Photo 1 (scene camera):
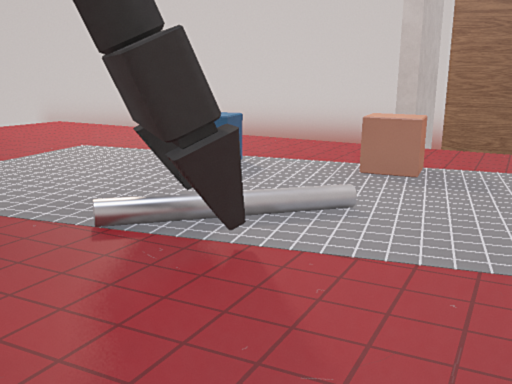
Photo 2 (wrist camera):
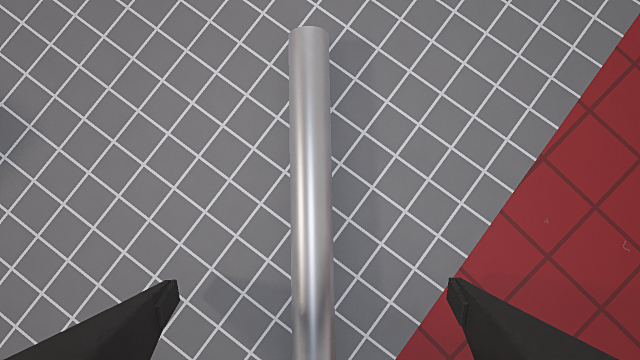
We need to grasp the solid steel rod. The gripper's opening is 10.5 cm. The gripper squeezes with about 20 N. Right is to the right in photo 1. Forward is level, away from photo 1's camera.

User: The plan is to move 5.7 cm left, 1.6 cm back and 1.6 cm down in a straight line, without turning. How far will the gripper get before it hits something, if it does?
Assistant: About 3.0 cm
